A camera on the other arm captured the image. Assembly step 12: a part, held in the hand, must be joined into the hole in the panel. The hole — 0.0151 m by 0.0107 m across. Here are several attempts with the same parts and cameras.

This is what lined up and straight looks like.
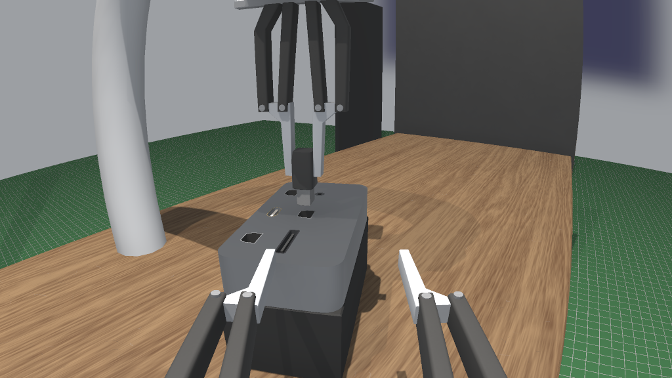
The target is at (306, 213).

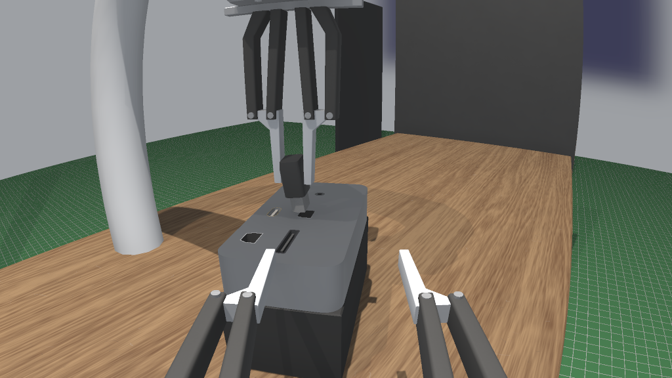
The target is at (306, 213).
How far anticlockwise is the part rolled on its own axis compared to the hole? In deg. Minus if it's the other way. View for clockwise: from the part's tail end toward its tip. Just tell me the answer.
-1
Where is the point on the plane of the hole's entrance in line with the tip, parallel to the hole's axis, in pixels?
(301, 214)
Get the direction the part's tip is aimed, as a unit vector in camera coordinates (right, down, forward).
[0.14, 0.91, 0.39]

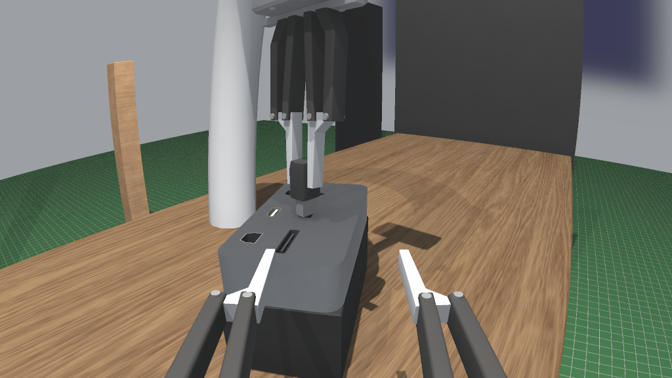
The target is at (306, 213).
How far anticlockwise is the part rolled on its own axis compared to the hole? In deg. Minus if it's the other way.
-33
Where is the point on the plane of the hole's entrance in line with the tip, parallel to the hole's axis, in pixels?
(306, 216)
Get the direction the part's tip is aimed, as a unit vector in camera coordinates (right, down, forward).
[0.00, 0.95, 0.30]

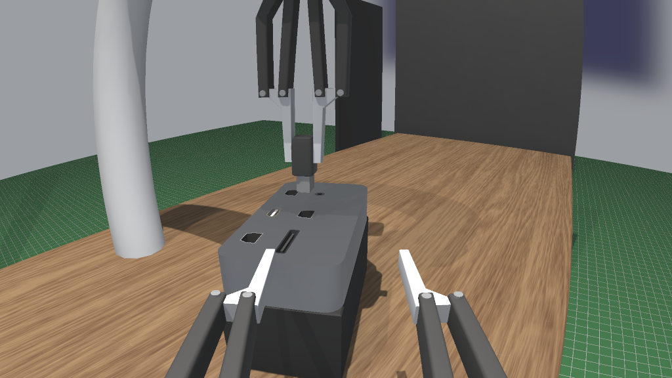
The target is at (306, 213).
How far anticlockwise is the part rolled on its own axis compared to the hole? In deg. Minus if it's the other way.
0
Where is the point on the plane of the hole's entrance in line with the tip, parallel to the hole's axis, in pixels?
(306, 213)
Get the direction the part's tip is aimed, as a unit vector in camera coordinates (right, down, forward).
[0.00, 0.95, 0.30]

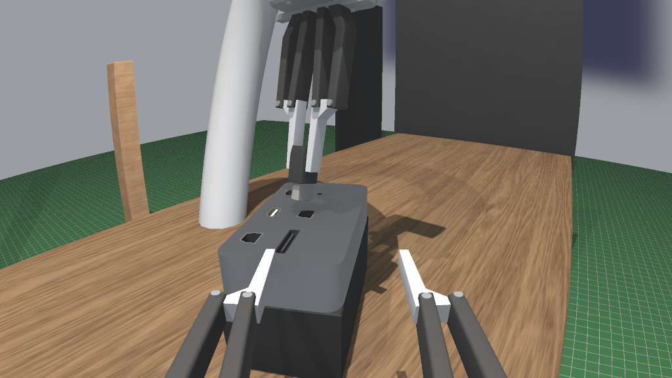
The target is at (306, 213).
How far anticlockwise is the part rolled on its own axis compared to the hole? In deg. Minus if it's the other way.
-32
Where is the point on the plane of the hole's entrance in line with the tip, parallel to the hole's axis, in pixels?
(301, 212)
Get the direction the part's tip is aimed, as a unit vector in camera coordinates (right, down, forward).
[-0.10, 0.99, 0.10]

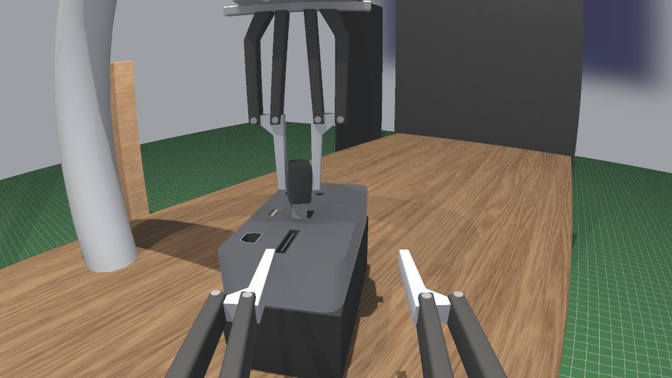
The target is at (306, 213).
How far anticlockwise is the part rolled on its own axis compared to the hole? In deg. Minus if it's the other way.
+25
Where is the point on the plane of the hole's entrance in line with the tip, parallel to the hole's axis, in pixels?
(298, 217)
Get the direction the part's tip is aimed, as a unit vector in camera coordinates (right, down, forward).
[-0.07, 0.92, 0.38]

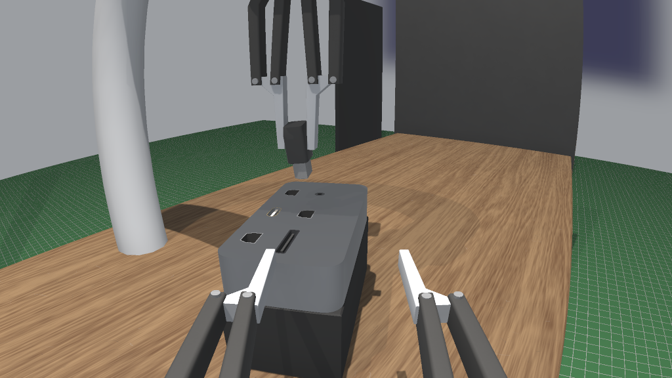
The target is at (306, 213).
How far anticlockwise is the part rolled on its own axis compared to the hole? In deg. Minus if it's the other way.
-1
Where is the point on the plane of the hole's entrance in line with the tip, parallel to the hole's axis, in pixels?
(304, 210)
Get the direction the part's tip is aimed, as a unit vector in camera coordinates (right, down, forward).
[0.13, 0.90, 0.41]

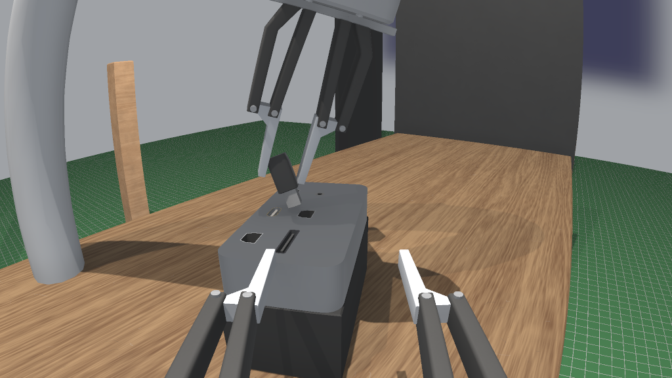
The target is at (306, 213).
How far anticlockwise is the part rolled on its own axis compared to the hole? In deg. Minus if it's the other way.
+14
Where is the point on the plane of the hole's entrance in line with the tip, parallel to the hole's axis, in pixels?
(295, 211)
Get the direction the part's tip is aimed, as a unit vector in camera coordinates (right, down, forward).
[0.34, 0.92, 0.17]
